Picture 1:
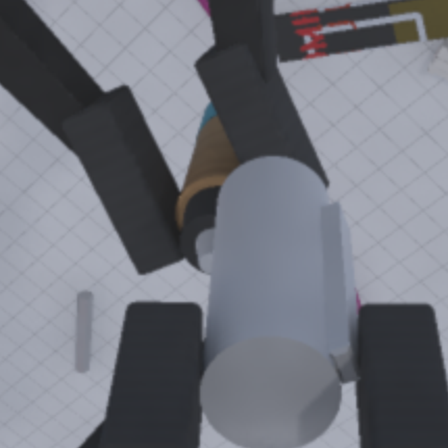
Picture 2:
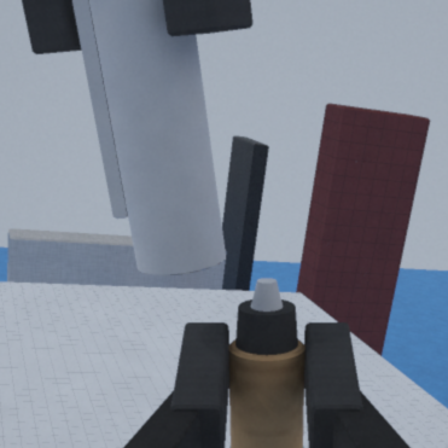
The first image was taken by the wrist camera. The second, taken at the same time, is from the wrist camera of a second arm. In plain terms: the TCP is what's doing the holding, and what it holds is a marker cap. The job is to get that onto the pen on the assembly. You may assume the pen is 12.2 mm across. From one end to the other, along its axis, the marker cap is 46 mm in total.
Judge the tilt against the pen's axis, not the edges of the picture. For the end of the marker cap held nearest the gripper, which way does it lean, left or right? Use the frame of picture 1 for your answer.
right

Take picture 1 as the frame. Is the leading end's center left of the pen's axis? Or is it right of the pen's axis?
right

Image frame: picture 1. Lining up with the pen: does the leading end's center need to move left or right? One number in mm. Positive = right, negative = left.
-7.0

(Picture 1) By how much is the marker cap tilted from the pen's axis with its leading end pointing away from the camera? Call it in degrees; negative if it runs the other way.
5

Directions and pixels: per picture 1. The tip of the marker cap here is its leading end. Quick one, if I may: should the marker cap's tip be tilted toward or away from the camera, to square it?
Toward

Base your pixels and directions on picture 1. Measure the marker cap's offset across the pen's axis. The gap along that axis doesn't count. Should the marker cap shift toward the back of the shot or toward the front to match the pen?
Toward the back

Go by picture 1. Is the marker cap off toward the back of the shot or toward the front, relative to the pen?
Toward the front
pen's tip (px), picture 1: [211, 263]
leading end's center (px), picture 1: [273, 206]
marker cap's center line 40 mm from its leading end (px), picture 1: [271, 367]
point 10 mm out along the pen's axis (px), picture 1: [201, 302]
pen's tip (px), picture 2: [266, 280]
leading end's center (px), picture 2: [182, 263]
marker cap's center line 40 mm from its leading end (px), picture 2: [143, 14]
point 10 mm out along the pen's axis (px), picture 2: [266, 227]
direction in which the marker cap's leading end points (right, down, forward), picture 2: [0.11, 0.92, 0.38]
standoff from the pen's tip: 5.3 mm
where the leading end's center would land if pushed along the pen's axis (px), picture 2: [183, 292]
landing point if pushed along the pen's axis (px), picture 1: [277, 187]
